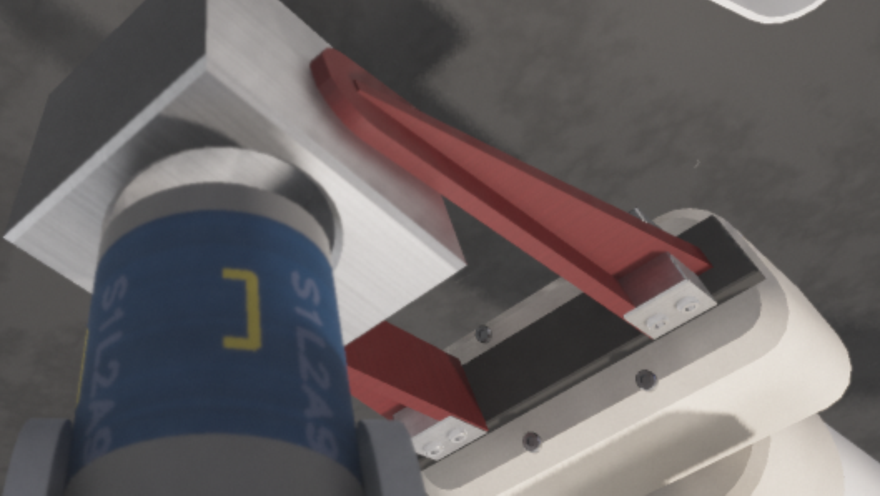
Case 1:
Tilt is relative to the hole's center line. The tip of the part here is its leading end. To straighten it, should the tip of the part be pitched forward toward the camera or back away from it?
The tip should be pitched back away from the camera.
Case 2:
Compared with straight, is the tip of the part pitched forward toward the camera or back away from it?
The tip is pitched forward toward the camera.
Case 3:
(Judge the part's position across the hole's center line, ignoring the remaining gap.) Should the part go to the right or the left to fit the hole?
It should go to the right.
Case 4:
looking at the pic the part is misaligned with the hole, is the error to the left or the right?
to the left
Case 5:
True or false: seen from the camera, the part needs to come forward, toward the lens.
False
